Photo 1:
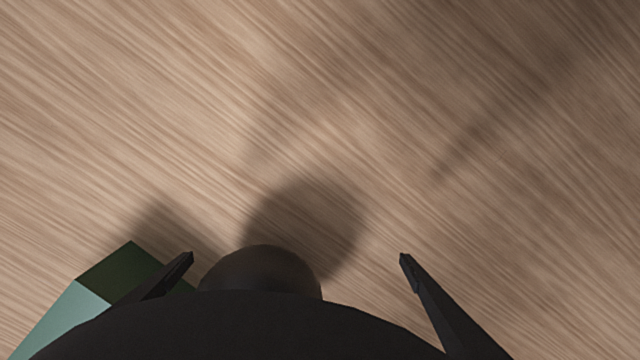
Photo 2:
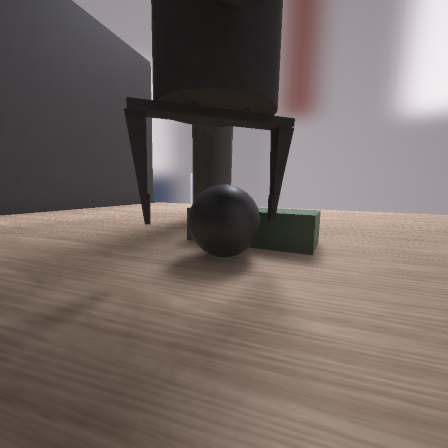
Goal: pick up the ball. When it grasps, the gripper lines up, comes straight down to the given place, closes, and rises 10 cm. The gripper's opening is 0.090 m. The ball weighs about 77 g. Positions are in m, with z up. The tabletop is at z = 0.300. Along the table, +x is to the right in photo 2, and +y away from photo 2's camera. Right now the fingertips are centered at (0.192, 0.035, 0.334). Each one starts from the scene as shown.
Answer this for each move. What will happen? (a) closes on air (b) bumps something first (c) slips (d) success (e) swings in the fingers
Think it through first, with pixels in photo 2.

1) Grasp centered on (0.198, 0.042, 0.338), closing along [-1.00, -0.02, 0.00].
Open fingertips: (163, 216) and (282, 218)
Their height above the table: 0.038 m
Way in: clear.
The fingers overlap it by 0.010 m from their tips.
They meet a corner or a slope.
That's too steep for friction to hold.
Answer: c

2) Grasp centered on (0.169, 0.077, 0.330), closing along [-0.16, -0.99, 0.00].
Open fingertips: (172, 228) and (203, 215)
Their height above the table: 0.030 m
Way in: a finger hits the block at (205, 209).
Answer: b
